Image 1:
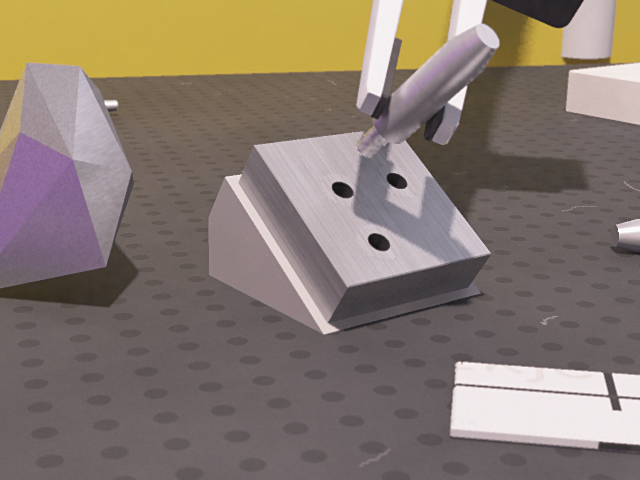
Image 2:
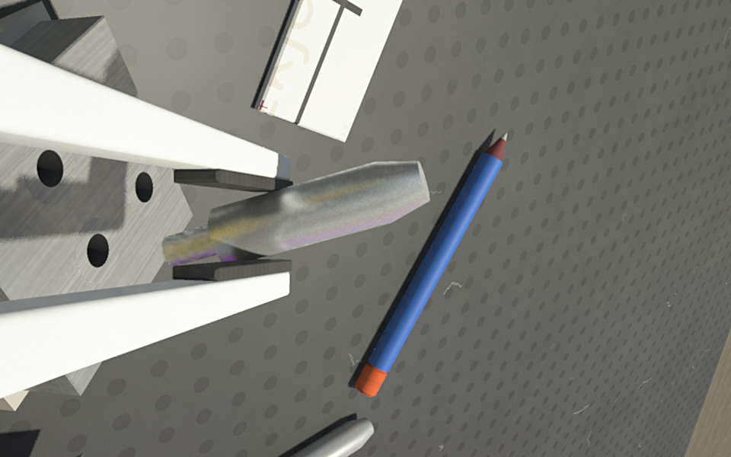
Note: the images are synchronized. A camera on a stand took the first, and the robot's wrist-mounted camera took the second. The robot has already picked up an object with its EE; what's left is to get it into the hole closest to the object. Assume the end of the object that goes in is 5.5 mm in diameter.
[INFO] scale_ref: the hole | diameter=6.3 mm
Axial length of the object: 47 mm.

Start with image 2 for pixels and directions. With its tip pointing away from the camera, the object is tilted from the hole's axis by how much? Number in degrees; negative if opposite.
-4
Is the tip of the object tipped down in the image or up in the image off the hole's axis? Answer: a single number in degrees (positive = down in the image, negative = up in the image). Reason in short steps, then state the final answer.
Tip at (166, 252)
30 mm back along its center line: (324, 208)
If it were straight, that would be at (325, 256)
The difference has a component of 48.6 px up in the image
At about 6.0 px/mm, that's 48.6 / 6.0 = 8.1 mm
Its rear end leans asin(8.1 / 30) = 16° that way, so its tip points down in the image
Answer: 16
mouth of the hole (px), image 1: (342, 190)
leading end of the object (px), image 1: (362, 150)
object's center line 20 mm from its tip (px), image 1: (411, 105)
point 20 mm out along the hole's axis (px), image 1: (371, 134)
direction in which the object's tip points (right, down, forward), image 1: [-0.56, 0.48, 0.67]
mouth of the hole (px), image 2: (97, 250)
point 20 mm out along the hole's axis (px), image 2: (194, 253)
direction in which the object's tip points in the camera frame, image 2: [-0.95, 0.25, 0.20]
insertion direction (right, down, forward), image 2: [-0.96, -0.01, 0.29]
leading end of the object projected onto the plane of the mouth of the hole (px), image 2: (97, 250)
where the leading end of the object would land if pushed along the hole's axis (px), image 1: (342, 189)
